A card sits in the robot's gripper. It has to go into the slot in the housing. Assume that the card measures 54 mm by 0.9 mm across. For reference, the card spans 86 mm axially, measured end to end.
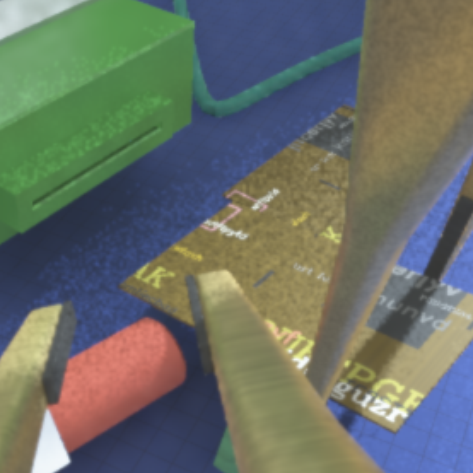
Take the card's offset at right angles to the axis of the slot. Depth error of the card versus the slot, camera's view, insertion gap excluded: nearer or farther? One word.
farther
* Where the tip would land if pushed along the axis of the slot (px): (114, 206)
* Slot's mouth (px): (101, 163)
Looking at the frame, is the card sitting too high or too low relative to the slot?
Too low
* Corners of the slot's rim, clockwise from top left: (35, 201), (159, 125), (159, 129), (36, 206)
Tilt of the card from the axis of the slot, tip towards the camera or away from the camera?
Away
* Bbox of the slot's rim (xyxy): [35, 125, 159, 206]
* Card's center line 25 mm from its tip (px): (245, 271)
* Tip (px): (178, 241)
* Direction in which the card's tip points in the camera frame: [-0.72, -0.38, 0.58]
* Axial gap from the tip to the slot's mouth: 27 mm
